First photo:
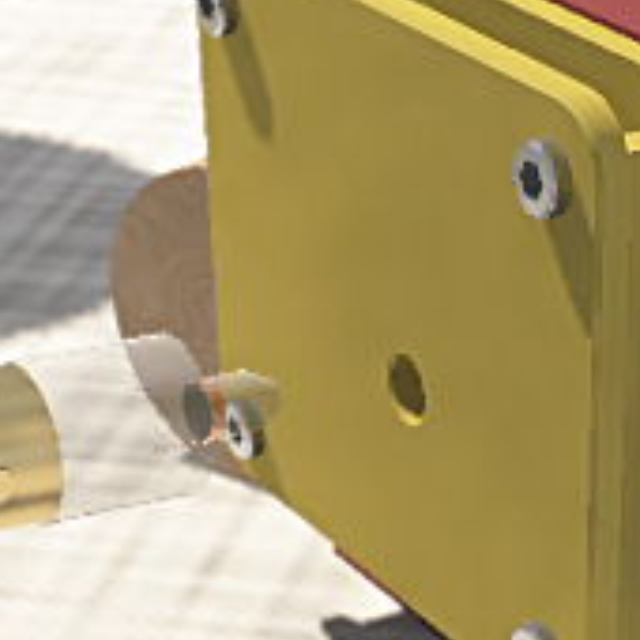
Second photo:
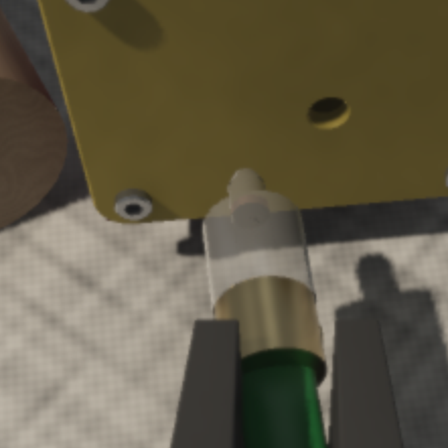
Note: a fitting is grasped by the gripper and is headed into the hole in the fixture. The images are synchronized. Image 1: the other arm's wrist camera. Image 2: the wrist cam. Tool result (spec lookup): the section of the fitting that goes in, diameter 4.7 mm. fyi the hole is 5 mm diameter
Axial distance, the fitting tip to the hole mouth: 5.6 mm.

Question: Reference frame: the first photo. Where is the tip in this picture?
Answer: x=271, y=397
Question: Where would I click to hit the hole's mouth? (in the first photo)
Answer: x=405, y=388
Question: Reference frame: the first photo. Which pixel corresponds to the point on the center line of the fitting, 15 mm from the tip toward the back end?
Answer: x=95, y=430
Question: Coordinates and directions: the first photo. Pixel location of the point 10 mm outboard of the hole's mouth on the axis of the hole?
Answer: x=288, y=417
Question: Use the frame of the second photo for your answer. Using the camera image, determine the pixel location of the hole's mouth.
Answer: x=328, y=113
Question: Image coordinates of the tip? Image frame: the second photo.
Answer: x=244, y=176
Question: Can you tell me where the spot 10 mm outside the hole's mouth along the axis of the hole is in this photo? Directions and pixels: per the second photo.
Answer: x=339, y=176
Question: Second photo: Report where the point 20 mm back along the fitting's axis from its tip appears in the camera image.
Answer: x=264, y=304
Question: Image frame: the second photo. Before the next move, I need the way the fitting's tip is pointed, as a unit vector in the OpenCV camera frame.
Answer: [-0.13, -0.87, 0.47]
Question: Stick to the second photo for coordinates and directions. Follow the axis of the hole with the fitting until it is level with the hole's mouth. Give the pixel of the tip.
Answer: x=240, y=141
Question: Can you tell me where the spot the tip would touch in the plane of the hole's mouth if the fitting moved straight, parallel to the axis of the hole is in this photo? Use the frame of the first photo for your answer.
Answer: x=334, y=382
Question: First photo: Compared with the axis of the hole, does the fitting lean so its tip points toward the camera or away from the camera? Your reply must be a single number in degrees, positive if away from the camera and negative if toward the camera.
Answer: 3
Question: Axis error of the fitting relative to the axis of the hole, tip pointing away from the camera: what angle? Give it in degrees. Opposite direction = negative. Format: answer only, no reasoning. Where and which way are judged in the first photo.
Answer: 3
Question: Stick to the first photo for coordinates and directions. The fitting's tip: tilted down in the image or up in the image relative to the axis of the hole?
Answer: down
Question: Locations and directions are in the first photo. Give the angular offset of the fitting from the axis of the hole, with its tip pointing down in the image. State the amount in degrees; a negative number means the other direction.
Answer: 3
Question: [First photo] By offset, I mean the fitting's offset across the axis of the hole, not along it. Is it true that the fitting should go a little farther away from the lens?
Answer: No
